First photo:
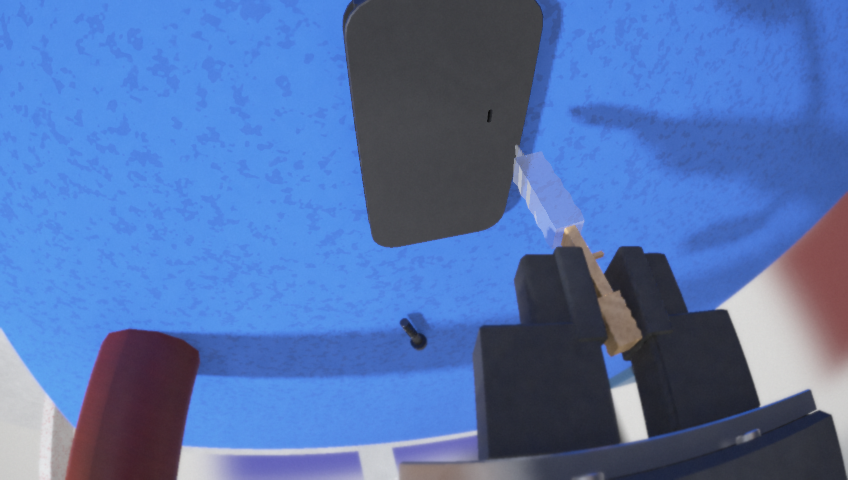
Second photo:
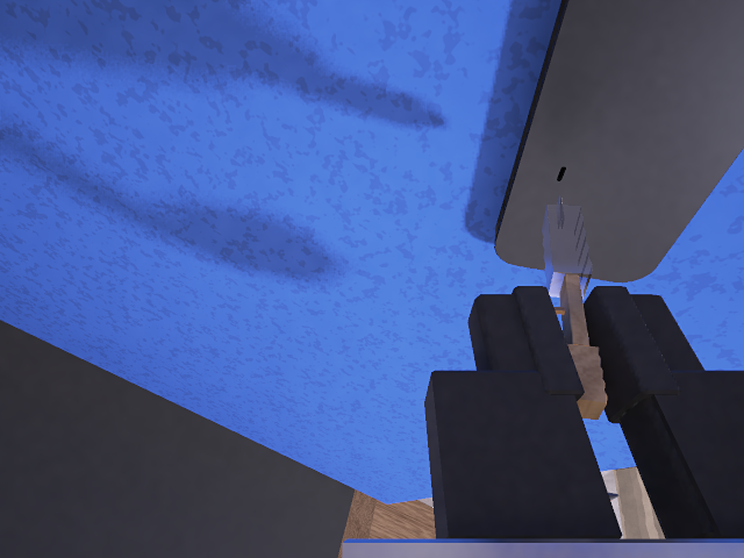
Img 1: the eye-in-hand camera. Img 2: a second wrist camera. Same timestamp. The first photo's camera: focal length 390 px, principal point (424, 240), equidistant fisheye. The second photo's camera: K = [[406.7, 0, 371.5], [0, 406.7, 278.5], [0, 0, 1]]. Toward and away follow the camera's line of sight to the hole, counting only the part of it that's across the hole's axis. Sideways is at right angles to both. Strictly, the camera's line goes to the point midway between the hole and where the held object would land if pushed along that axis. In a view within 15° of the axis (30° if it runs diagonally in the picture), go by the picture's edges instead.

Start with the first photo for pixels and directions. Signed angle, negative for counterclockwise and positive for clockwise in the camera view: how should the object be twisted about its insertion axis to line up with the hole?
8.6°

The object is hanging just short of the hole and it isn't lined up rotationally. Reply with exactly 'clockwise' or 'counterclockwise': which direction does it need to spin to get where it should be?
clockwise

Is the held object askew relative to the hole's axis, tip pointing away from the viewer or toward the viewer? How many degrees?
away, 0.2 degrees

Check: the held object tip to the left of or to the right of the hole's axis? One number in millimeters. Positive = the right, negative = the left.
1.3

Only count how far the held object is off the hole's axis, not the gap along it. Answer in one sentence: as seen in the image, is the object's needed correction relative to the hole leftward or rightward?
Its needed correction is leftward.

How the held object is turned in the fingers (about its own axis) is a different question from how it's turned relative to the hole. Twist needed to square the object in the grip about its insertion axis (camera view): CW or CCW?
CW

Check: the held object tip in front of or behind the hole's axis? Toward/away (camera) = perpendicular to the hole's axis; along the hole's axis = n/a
behind

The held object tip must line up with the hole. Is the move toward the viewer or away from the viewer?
toward
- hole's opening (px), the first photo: (489, 116)
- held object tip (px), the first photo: (516, 149)
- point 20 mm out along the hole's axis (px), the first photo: (514, 153)
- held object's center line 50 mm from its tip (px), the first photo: (597, 289)
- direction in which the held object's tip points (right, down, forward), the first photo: [-0.24, -0.77, 0.60]
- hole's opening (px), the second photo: (561, 174)
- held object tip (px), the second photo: (558, 202)
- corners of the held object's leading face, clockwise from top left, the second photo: (558, 195), (561, 195), (558, 208), (555, 208)
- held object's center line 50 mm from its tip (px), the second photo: (575, 341)
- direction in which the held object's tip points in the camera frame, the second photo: [0.24, -0.71, 0.67]
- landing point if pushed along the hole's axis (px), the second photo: (555, 170)
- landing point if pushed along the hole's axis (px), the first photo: (495, 117)

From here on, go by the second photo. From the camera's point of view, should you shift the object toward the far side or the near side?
The far side
